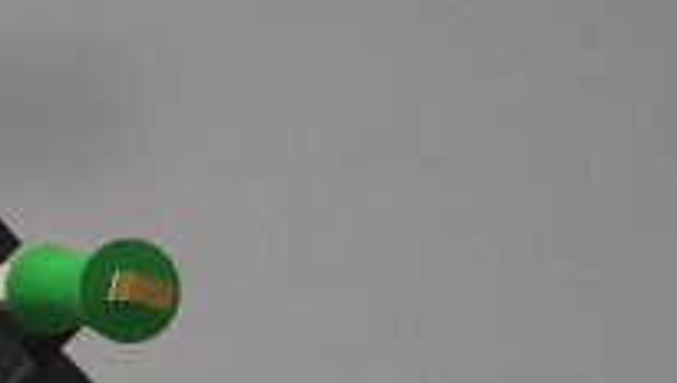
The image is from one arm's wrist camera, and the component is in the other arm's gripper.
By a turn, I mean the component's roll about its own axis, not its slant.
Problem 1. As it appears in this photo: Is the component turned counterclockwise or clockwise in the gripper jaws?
Counterclockwise

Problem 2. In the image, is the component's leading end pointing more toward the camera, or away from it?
Toward

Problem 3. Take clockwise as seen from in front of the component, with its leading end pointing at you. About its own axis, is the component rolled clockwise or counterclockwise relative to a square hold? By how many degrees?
Counterclockwise, 31°

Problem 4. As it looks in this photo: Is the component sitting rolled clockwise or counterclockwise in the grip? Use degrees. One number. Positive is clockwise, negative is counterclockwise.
-31

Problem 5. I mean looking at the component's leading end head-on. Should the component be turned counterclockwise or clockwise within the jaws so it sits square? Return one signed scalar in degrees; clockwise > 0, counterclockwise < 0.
31
